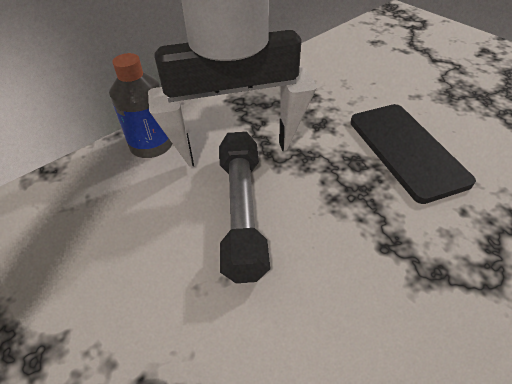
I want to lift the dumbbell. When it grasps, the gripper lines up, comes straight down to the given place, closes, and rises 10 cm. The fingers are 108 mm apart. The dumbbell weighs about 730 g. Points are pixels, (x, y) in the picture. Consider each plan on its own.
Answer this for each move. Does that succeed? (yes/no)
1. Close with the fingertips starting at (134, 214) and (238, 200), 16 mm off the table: no
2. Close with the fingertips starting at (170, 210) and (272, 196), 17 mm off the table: yes
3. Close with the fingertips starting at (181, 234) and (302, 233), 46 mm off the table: no
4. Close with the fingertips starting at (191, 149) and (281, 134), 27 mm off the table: no
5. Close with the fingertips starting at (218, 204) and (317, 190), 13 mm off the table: yes
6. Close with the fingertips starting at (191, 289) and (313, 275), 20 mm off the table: no
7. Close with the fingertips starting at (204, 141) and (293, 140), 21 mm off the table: no
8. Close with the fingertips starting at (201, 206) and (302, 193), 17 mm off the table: yes
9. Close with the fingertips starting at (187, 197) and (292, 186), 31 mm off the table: no
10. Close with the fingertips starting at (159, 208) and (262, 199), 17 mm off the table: yes
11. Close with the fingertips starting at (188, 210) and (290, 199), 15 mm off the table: yes
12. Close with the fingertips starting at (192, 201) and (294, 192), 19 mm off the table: yes
